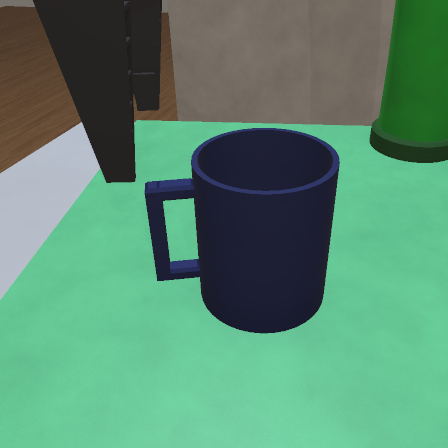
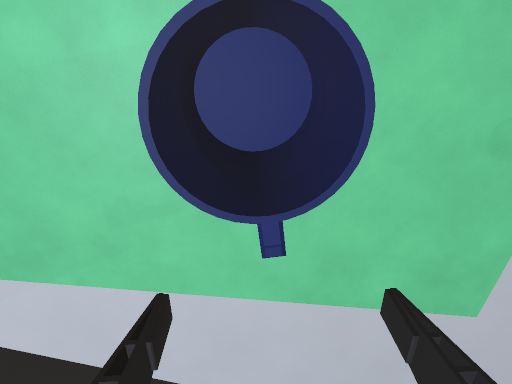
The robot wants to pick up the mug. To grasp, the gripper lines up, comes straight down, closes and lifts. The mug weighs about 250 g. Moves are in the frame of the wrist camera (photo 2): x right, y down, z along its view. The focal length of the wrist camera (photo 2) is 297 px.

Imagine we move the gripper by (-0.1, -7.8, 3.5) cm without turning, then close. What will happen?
A finger hits the mug on the way in.

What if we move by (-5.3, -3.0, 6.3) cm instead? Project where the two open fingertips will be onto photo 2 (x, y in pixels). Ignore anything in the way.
(113, 217) and (252, 214)

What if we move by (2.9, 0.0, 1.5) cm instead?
(244, 293) and (431, 288)

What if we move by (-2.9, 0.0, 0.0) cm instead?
(99, 305) and (311, 300)
